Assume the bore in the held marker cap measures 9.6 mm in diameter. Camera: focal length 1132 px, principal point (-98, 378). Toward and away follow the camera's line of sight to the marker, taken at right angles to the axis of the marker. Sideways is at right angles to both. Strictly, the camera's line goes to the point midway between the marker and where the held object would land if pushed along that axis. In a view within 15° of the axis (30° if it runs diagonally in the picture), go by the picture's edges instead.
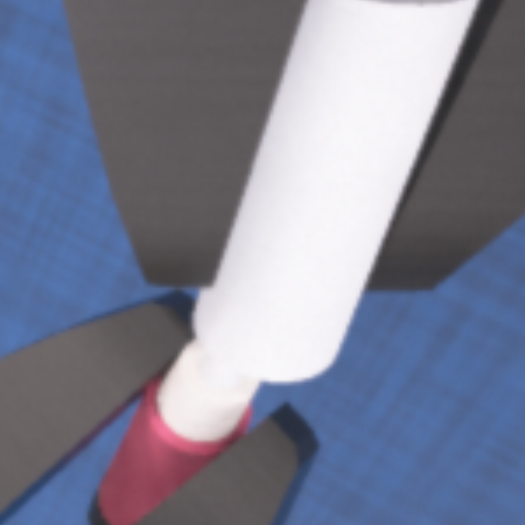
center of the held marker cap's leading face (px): (264, 332)
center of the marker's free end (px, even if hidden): (235, 343)
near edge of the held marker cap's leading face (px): (234, 373)
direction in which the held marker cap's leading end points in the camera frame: [-0.01, 0.69, 0.72]
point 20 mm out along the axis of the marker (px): (303, 230)

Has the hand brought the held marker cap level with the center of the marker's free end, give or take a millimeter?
no
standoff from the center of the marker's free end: 8 mm
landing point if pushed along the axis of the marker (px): (240, 370)

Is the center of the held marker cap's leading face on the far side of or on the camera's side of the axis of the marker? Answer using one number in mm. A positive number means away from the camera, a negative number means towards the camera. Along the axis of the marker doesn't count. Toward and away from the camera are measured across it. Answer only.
-2

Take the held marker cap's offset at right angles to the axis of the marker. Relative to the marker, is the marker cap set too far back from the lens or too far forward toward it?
Too far forward toward the lens, 2 mm.

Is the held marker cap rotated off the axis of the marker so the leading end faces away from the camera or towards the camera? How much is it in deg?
16 degrees towards

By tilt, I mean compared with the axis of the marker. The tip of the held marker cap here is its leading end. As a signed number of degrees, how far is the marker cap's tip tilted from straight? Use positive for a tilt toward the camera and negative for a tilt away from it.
+16°

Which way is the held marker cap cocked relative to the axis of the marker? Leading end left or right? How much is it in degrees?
10 degrees right

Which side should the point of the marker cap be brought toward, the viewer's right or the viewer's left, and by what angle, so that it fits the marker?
The viewer's left, 10°
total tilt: 19 degrees
